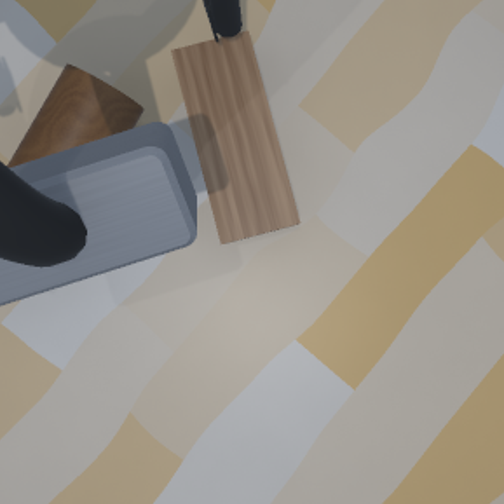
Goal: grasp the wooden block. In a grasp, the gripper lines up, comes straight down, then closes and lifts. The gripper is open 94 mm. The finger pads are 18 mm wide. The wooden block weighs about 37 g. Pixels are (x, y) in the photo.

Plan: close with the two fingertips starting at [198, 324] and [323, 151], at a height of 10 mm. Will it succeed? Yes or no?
No
